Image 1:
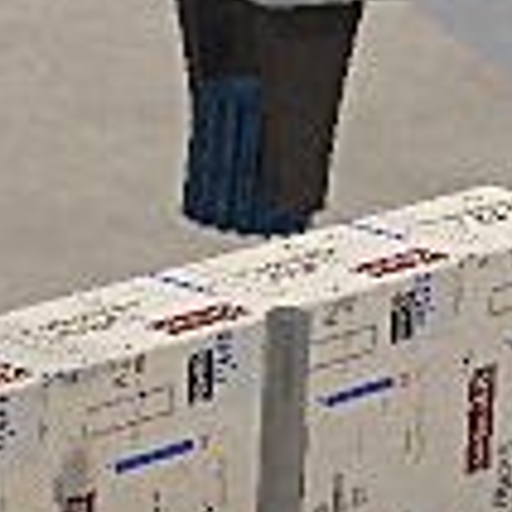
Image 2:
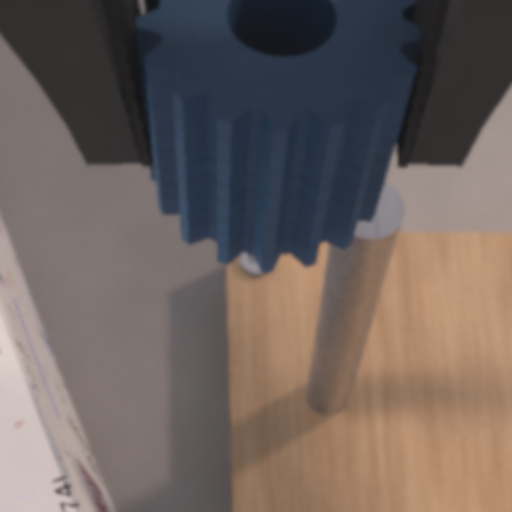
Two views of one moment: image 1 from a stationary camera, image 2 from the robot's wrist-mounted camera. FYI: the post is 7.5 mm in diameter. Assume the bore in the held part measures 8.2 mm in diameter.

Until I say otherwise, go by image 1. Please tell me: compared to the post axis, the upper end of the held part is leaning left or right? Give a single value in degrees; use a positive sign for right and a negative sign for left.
+4
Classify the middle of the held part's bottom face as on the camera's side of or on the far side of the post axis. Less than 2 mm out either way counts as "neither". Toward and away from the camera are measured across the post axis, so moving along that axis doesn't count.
Far side
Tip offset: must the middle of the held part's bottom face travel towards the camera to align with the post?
Yes
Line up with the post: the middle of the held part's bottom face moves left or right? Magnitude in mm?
Right, 8 mm
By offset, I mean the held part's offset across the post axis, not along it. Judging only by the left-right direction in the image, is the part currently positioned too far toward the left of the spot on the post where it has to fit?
Yes
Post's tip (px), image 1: [288, 313]
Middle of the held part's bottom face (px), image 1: [246, 218]
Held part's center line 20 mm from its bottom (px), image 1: [259, 104]
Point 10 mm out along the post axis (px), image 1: [291, 255]
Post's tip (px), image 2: [369, 207]
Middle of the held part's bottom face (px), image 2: [267, 169]
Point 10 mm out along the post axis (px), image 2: [379, 161]
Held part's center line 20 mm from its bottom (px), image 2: [280, 30]
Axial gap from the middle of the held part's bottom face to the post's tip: 14 mm
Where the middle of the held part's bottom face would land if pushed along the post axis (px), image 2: [266, 233]
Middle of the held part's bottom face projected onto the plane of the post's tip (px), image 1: [242, 296]
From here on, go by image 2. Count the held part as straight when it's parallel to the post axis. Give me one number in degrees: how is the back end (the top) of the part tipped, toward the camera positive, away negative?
-3°
